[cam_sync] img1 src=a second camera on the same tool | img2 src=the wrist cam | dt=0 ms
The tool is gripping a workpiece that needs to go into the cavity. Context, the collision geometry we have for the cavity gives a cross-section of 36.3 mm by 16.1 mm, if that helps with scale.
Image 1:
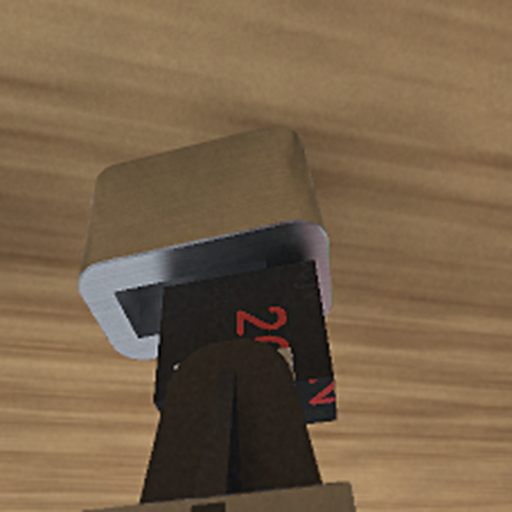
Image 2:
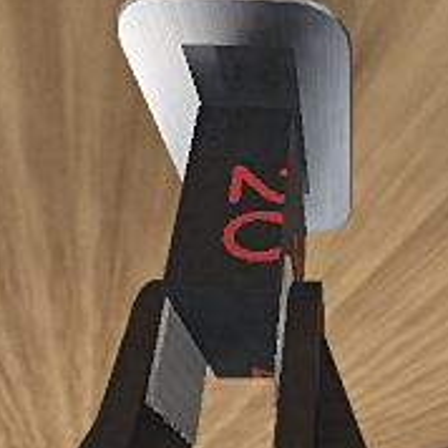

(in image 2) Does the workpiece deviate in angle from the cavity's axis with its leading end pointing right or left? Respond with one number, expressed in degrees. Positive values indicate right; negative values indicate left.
0
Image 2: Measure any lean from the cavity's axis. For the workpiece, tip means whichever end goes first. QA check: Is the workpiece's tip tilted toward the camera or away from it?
The tip is tilted 3° away from the camera.
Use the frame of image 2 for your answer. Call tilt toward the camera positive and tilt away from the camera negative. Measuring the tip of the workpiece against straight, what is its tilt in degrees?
-3°
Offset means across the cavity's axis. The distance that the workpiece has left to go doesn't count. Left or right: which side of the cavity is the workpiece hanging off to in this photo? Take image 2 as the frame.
right
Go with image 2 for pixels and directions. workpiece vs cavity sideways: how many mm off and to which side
2 mm, right
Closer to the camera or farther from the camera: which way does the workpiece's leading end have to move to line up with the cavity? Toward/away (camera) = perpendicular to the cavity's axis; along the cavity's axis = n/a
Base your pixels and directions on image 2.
closer
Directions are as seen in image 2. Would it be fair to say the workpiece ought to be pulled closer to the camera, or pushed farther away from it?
pulled
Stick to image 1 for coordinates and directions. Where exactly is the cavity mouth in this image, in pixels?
x=197, y=302
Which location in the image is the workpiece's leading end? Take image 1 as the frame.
x=243, y=297
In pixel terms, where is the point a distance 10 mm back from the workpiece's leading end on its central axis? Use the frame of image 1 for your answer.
x=245, y=327
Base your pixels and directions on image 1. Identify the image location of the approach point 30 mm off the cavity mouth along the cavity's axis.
x=199, y=400
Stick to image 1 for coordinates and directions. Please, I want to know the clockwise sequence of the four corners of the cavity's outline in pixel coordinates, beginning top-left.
x=113, y=292, x=265, y=259, x=275, y=311, x=138, y=338
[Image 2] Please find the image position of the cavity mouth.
x=256, y=131
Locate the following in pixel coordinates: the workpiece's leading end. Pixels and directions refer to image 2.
x=260, y=176
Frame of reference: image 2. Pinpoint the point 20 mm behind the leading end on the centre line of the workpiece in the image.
x=250, y=267
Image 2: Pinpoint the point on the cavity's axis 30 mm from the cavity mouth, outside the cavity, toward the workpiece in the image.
x=237, y=288
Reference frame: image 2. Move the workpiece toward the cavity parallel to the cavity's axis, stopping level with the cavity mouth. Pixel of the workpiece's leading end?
x=261, y=172
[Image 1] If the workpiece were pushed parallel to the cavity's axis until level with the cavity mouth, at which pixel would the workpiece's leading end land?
x=243, y=294
